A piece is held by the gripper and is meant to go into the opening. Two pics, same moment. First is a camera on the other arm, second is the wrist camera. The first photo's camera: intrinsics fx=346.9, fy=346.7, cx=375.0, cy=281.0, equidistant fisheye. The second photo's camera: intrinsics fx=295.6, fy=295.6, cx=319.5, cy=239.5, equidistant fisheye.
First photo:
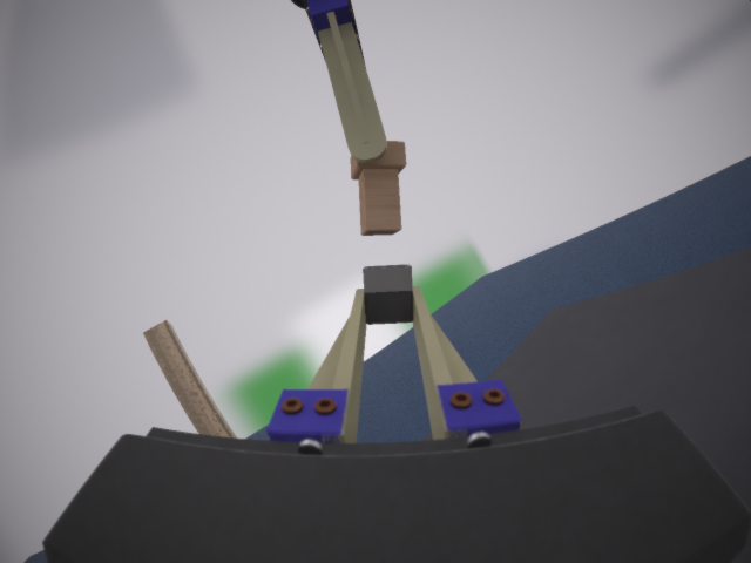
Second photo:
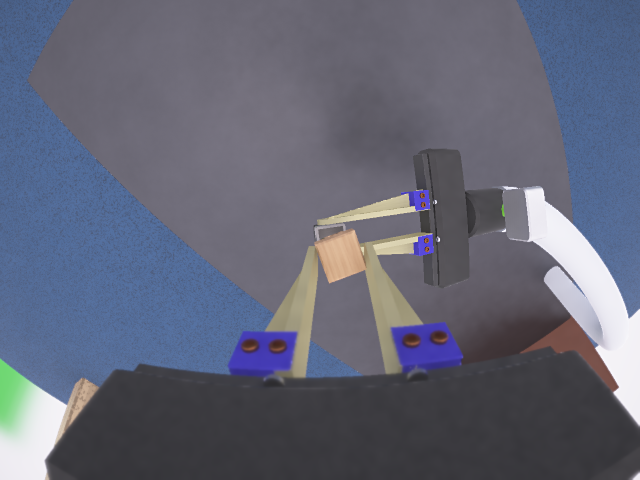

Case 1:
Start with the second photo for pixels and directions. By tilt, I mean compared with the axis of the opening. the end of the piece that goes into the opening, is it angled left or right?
right
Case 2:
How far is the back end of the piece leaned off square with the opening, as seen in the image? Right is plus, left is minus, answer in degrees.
-5°
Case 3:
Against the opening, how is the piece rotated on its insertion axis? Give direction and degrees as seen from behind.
Anticlockwise 13°
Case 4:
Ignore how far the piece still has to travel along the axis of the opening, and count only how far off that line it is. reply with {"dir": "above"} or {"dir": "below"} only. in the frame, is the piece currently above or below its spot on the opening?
{"dir": "below"}
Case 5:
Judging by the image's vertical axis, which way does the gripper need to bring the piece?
Up
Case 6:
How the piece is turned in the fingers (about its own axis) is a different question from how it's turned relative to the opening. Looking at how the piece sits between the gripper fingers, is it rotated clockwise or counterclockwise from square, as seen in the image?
Counterclockwise
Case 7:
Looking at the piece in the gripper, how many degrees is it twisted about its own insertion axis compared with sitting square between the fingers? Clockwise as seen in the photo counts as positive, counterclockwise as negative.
-17°
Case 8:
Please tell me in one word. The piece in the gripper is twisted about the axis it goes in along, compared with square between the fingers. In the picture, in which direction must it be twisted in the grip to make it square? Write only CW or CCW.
CW
